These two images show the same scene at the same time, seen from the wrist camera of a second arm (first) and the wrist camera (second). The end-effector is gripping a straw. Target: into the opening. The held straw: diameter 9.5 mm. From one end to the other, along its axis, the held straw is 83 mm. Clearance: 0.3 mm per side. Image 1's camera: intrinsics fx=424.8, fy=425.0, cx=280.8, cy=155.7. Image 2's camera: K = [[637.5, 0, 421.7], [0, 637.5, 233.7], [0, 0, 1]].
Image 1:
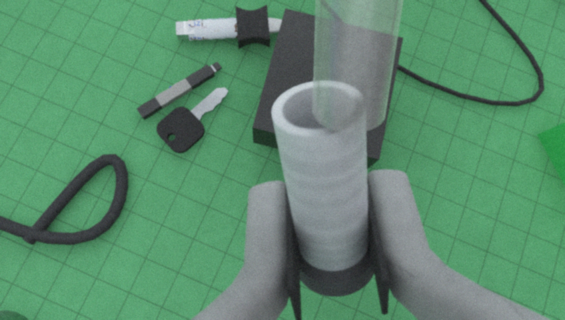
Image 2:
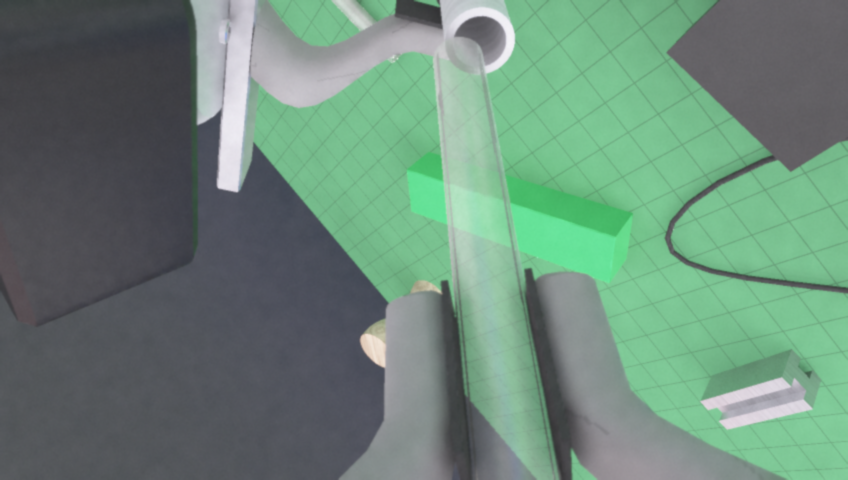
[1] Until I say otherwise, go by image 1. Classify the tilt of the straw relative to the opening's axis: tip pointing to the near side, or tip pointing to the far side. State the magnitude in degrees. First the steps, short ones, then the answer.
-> Tip at (348, 111)
10 mm back along its center line: (355, 40)
If it were straight, that would be at (344, 42)
The difference has a component of 2.4 px to the far side
At about 4.08 px/mm, that's 2.4 / 4.08 = 0.6 mm
Its back end leans asin(0.6 / 10) = 3° that way, so its tip points to the near side
So: near side, 3°
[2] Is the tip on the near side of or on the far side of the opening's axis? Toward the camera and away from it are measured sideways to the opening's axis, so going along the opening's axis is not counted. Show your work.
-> Image 1: tip at (348, 111), opening at (317, 106)
Image 2: tip at (458, 59), opening at (479, 42)
Let g be the gap along the axis, d the offset away from image 1's camera, and s the offset to the right in image 1
s ≈ 4.1 mm
In image 1 it looks -1.2 mm out along the axis: 0.81 g + 0.58 d - 0.02 s = -1.2
In image 2 it looks -4.7 mm across the axis (right is positive): 0.85 d - 0.52 s = -4.7
Solving: g = 0.8 mm, d = -3.0 mm
So: near side
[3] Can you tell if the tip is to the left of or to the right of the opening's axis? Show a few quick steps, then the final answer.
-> Tip at (348, 111), opening at (317, 106)
Gap along the axis ≈ 0.7 mm
Pushed straight in, it lands at (348, 116)
Its miss has a component of 30.1 px right
Scale that way ≈ 7.37 px/mm
Offset = 30.1 / 7.37 = 4.1 mm
So: right
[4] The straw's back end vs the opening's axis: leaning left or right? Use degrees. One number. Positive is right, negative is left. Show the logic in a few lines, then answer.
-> Tip at (348, 111)
10 mm back along its center line: (355, 40)
If it were straight, that would be at (344, 42)
The difference has a component of 10.7 px right
At about 8.66 px/mm, that's 10.7 / 8.66 = 1.2 mm
Its back end leans asin(1.2 / 10) = 7° that way, so its tip points left
So: +7
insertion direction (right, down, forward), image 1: [0.15, 0.74, 0.66]
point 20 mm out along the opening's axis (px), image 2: (490, 92)
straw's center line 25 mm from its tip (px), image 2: (469, 144)
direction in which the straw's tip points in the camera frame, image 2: [-0.04, -0.74, 0.67]
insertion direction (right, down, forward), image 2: [-0.02, -0.64, 0.76]
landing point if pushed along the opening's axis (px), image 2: (457, 57)
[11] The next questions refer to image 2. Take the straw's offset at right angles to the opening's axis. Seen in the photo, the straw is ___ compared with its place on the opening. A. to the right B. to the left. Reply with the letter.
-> B
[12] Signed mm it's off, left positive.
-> 4.6 mm
